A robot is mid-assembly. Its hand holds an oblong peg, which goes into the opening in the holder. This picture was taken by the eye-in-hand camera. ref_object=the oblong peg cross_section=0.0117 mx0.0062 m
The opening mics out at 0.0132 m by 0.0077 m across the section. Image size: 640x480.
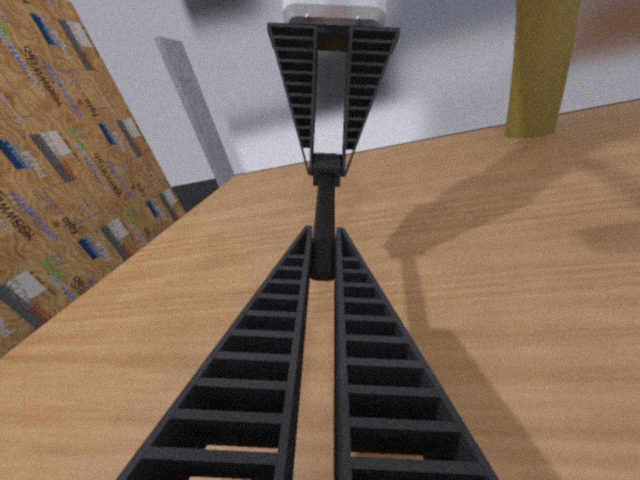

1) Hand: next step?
It's lined up and straight, so slide it straight in.
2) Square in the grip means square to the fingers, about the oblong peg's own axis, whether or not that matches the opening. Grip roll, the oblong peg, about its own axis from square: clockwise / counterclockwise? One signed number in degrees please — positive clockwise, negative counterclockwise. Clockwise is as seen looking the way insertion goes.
0
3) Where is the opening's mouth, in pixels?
[326, 177]
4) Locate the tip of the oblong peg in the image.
[326, 177]
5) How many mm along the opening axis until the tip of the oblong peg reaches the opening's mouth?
0.2 mm
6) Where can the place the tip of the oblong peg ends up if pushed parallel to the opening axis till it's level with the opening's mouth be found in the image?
[326, 177]
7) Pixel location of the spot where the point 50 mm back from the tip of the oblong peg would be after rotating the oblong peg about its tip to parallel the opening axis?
[324, 219]
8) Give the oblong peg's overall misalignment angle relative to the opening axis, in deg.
0°
